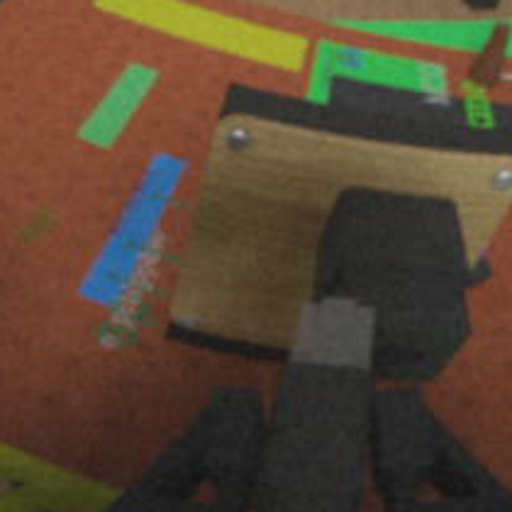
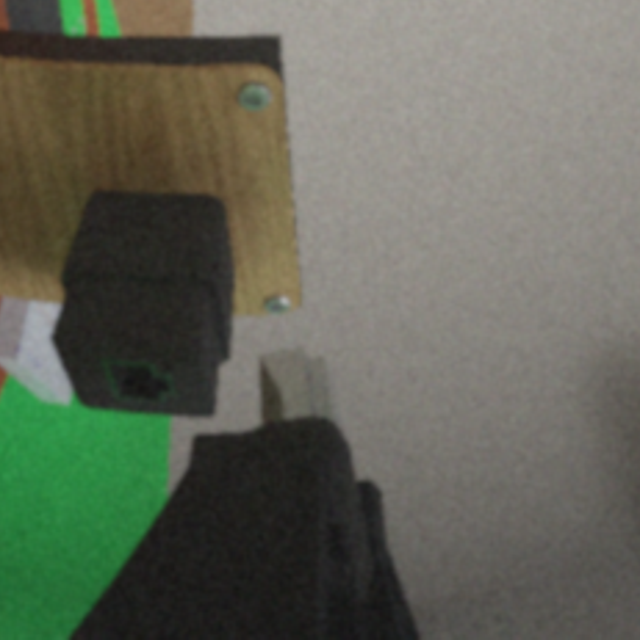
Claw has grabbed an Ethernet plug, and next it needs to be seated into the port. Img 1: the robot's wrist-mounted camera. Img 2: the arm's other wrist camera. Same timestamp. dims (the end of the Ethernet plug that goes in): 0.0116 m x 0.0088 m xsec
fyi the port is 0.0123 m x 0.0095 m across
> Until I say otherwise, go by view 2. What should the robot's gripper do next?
Tilt the Ethernet plug's rear end 6° further from the camera, pivoting on its tip. Roll it 13° clockwise, as seen from its rear end. Shift the Ethernet plug 24.4 mm to the left and 22.3 mm further from the camera. Then push it straight in.
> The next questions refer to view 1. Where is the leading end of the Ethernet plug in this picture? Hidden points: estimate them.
(338, 315)
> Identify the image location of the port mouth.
(392, 357)
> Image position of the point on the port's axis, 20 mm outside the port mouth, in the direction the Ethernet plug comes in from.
(395, 432)
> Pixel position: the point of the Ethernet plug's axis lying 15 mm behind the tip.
(327, 380)
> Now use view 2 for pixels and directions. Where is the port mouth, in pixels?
(134, 382)
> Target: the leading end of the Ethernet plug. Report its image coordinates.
(292, 370)
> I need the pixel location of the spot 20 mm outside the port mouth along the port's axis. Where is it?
(117, 467)
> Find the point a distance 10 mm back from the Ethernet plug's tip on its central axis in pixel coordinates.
(296, 416)
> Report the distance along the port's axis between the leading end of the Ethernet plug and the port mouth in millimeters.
8.8 mm
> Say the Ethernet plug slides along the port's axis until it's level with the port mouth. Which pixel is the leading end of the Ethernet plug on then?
(291, 330)
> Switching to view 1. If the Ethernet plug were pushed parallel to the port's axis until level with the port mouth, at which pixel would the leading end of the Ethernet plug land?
(339, 279)
